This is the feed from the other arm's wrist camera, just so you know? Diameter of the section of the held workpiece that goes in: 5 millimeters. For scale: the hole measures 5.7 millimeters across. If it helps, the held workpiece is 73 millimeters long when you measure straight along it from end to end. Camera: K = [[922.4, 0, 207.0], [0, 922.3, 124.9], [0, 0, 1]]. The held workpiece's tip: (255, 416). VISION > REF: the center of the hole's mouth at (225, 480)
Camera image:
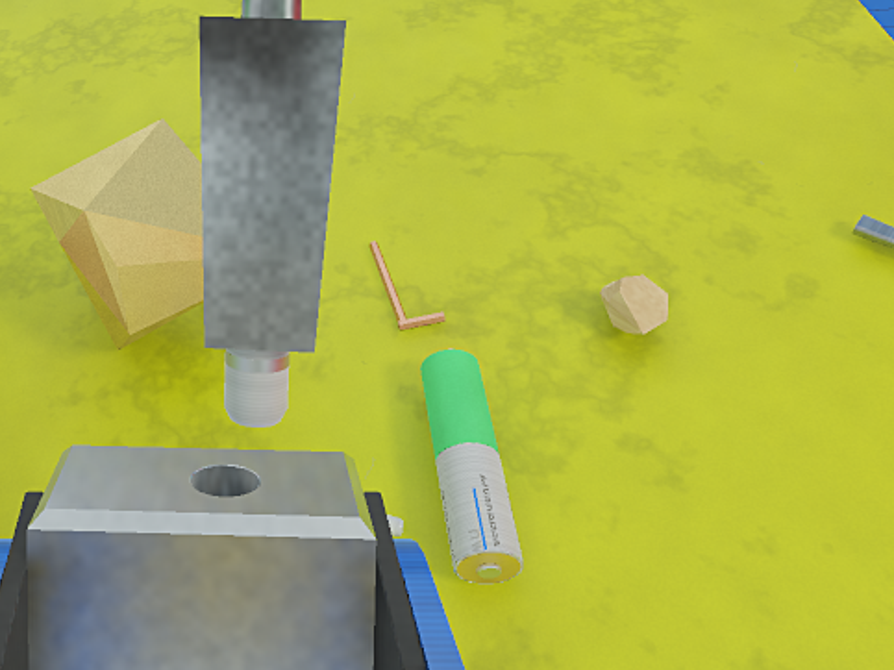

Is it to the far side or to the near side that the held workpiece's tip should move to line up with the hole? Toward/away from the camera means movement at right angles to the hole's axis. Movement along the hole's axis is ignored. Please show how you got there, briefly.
Tip at (255, 416), hole at (225, 480)
Gap along the axis ≈ 6.6 mm
Pushed straight in, it lands at (254, 497)
Its miss has a component of 17.1 px to the near side
Scale that way ≈ 5.72 px/mm
Offset = 17.1 / 5.72 = 3.0 mm
=> Far side
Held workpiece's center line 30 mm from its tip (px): (269, 35)
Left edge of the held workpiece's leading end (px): (229, 415)
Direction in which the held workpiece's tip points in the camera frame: [-0.03, 1.00, 0.08]
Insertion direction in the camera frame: [-0.01, 1.00, 0.07]
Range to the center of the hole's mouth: 8.2 cm
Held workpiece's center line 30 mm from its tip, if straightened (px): (260, 35)
